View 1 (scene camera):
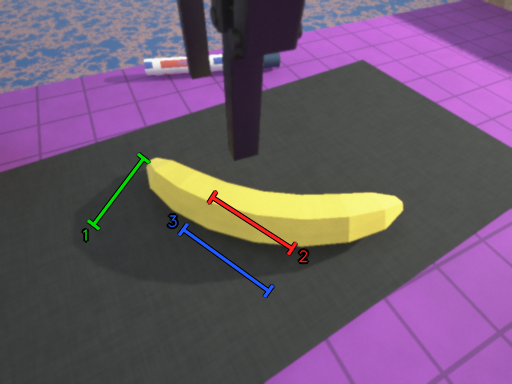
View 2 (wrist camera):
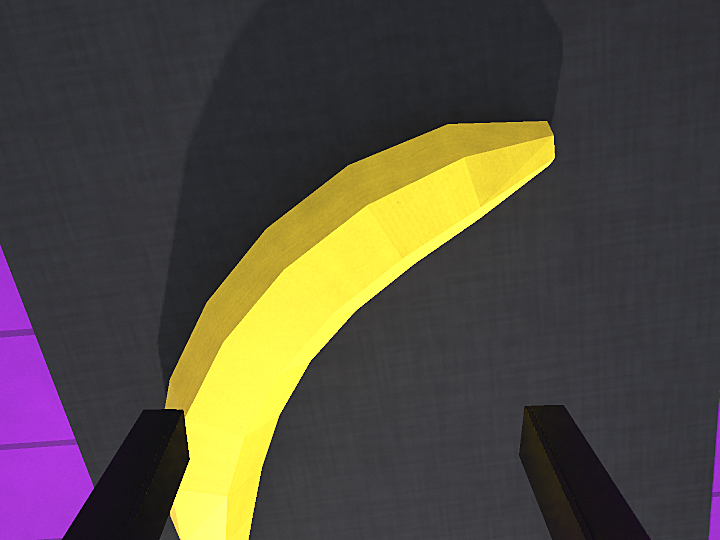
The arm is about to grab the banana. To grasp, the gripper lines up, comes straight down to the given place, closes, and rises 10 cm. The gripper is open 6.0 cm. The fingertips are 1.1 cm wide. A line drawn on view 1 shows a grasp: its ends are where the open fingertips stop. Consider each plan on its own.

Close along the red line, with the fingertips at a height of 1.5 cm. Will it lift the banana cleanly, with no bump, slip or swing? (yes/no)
no

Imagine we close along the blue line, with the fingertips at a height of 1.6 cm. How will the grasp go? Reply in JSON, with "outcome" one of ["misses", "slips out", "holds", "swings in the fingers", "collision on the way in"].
{"outcome": "misses"}

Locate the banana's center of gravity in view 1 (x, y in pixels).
[262, 207]
